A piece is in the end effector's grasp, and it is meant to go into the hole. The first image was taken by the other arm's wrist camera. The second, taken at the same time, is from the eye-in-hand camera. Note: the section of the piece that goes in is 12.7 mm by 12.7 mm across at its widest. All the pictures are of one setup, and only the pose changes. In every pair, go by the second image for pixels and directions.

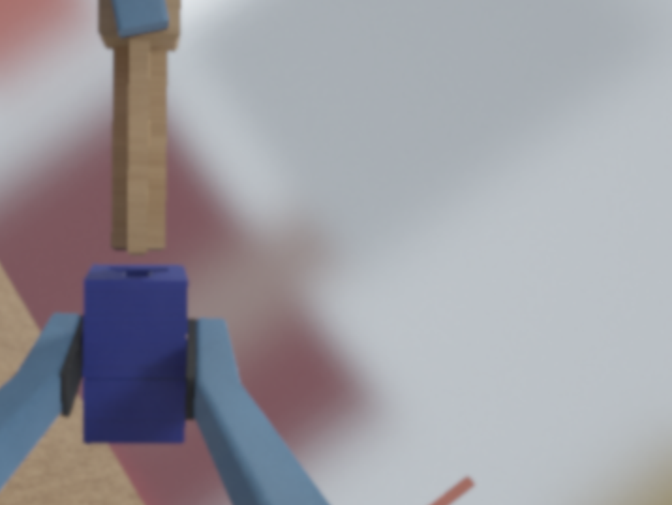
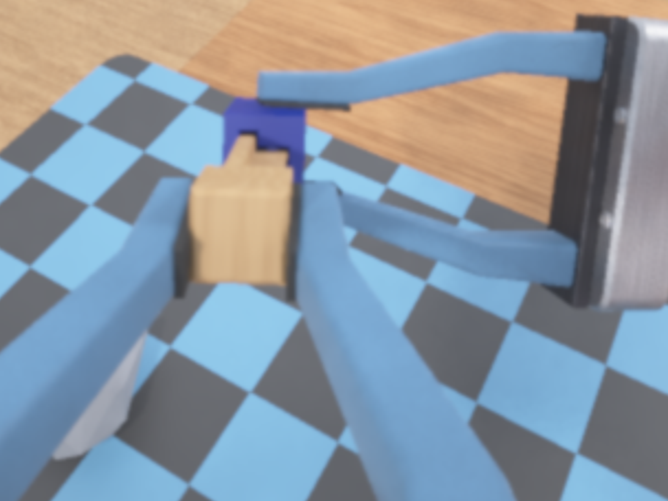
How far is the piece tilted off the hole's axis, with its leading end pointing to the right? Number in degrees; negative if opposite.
0

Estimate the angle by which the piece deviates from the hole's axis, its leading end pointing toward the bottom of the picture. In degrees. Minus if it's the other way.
0

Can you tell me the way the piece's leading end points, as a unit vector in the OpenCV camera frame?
[-0.03, -0.13, 0.99]

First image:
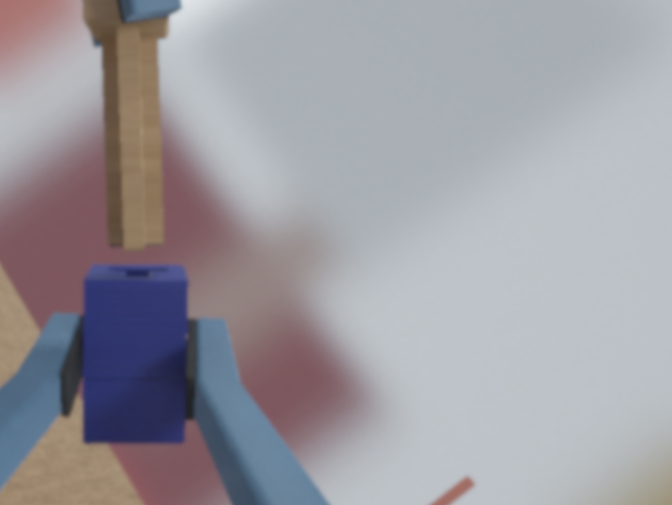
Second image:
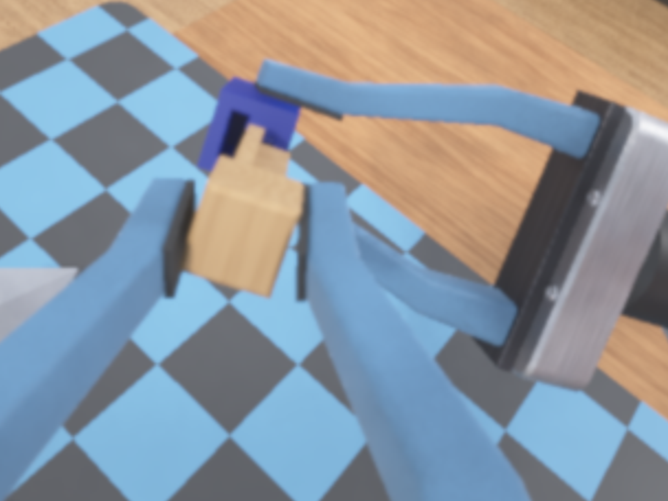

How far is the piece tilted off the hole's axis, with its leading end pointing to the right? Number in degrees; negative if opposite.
1

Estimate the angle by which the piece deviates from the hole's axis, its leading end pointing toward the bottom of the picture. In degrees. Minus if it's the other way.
-2

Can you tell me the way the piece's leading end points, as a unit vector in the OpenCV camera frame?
[-0.02, -0.17, 0.98]

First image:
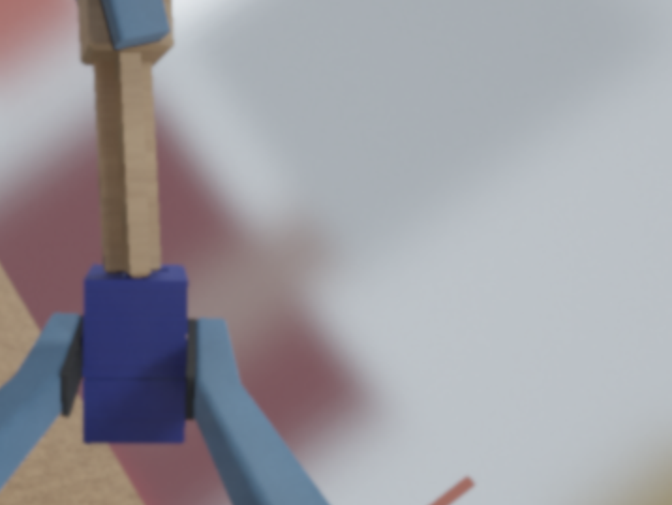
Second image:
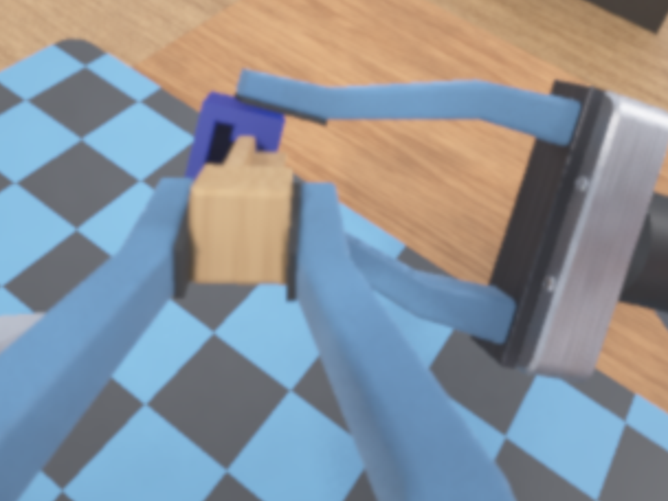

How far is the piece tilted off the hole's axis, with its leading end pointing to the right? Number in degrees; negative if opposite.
4

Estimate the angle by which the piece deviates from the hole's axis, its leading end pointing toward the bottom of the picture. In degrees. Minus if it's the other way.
-3

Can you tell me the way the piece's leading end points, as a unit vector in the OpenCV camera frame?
[-0.03, -0.13, 0.99]

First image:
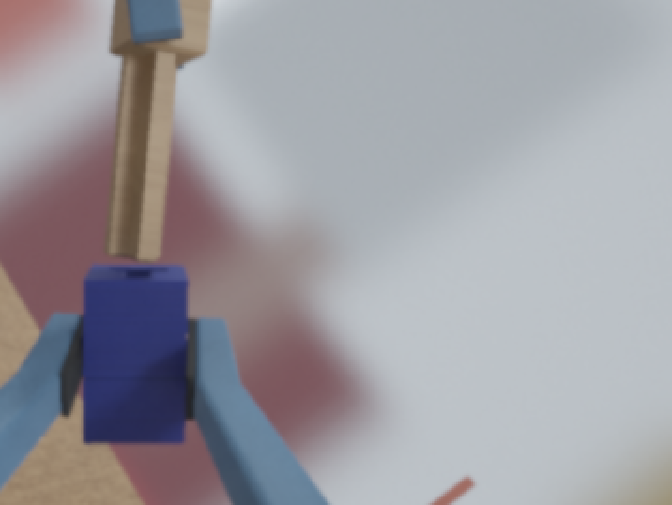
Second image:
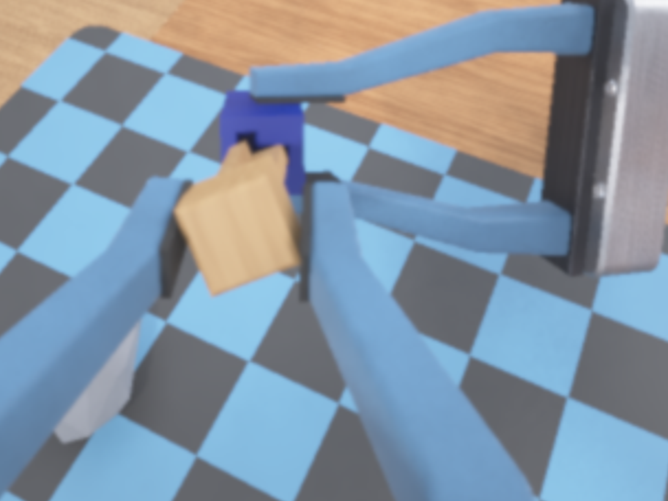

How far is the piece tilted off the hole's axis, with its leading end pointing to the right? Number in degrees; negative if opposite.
3

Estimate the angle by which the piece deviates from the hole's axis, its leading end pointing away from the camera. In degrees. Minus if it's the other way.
4

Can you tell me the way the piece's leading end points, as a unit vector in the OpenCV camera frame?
[-0.03, -0.13, 0.99]

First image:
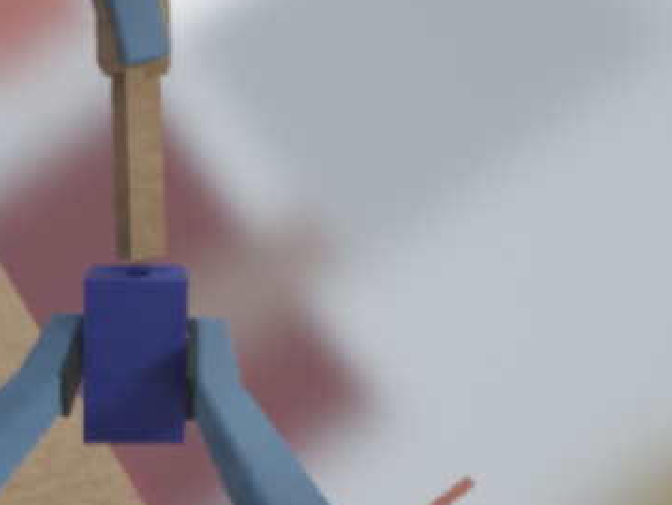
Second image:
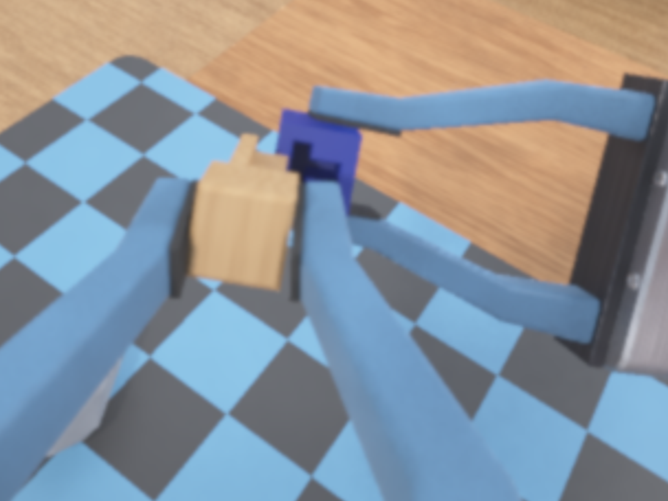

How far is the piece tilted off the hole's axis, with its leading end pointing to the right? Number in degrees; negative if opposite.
1

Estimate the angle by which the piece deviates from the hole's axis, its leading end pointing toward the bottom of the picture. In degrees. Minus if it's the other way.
-2

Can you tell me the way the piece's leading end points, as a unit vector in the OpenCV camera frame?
[-0.03, -0.13, 0.99]

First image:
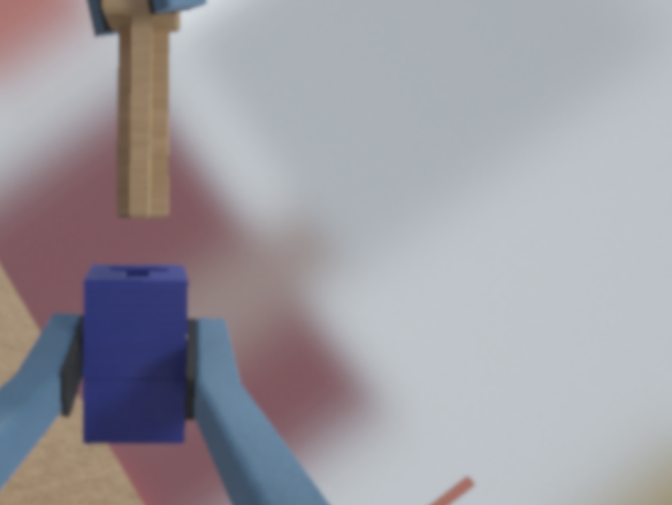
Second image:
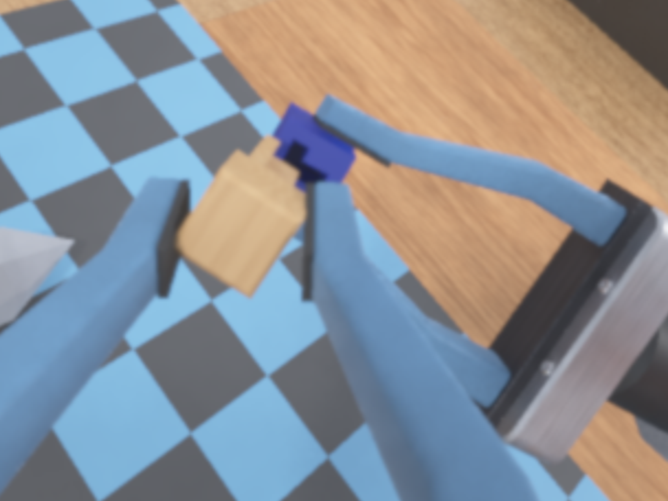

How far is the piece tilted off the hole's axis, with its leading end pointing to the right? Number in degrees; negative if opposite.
3

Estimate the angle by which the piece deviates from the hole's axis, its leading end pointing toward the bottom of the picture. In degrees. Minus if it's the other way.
2

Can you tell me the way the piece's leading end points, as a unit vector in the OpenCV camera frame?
[0.03, -0.10, 0.99]
